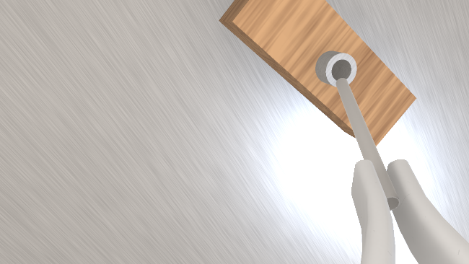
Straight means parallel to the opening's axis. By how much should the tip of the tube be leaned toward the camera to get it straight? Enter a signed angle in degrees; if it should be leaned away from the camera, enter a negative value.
10°
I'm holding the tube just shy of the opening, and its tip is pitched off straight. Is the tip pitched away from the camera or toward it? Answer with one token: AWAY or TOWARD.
AWAY
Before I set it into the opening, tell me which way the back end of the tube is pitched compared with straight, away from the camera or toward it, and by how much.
Toward the camera by 10°
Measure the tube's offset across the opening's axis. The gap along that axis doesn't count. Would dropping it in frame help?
No
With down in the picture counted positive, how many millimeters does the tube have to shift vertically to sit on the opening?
-5.4 mm
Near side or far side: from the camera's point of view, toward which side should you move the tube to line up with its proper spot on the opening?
Near side
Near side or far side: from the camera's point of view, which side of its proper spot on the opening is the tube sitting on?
Far side
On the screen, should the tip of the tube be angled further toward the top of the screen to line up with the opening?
No
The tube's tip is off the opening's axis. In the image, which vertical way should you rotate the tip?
Down
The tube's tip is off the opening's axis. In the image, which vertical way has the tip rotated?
Up
